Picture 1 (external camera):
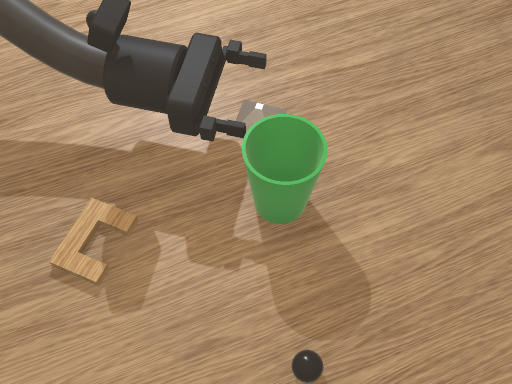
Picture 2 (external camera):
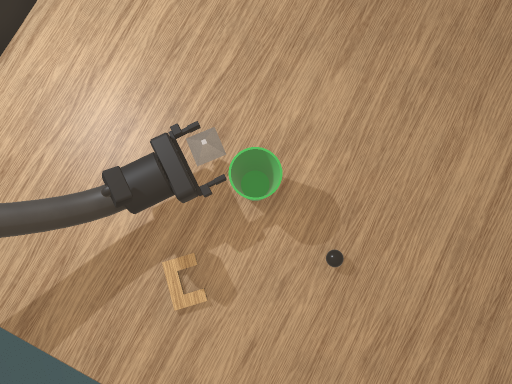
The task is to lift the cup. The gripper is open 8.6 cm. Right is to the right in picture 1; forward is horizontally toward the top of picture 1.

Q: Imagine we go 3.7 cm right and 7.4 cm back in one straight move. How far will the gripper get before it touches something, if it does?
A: About 0.6 cm
